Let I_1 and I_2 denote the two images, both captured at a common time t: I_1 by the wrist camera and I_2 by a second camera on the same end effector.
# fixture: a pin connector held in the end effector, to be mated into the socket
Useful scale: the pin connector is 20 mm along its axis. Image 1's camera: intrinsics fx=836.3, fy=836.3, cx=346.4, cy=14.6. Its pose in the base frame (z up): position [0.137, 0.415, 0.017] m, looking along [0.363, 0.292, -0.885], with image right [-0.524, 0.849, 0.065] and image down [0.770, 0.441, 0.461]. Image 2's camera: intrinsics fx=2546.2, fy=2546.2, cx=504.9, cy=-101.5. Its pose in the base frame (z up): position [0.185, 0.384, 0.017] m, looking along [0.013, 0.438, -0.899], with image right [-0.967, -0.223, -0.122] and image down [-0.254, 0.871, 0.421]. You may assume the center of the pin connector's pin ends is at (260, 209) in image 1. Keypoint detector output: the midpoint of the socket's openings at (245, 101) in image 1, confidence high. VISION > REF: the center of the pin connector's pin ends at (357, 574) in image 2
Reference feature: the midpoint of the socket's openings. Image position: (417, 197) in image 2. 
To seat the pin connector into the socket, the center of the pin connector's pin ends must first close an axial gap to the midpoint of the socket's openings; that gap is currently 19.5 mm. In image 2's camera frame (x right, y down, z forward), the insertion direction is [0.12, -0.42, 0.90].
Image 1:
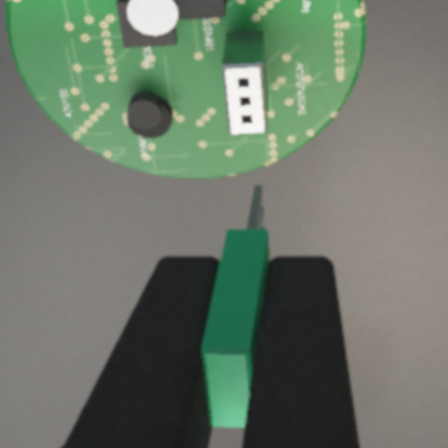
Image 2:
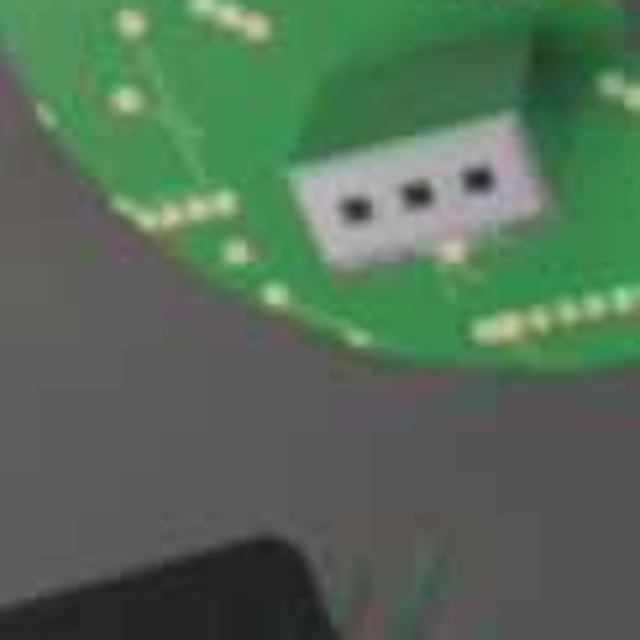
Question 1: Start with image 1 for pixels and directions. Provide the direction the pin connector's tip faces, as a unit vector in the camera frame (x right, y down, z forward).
[0.02, -0.47, 0.88]

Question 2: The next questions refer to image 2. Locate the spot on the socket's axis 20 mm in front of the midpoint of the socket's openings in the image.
(320, 531)

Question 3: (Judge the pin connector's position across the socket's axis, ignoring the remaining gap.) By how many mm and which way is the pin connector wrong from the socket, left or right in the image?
1.5 mm right

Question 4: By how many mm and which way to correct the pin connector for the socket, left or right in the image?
1.5 mm left

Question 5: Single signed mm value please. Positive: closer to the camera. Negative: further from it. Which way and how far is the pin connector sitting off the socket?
-1.8

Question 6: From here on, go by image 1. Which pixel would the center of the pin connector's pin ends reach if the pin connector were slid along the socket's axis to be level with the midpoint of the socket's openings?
(264, 98)

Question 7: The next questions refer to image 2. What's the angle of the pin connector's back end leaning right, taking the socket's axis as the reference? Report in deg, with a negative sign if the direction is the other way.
-3

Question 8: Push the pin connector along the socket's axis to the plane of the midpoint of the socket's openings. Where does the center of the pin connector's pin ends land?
(444, 244)

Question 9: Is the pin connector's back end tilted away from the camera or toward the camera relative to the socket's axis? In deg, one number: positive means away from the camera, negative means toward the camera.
-4

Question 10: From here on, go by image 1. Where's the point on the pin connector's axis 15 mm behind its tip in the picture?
(238, 334)

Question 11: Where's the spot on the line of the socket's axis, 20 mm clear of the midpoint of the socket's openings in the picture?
(236, 216)
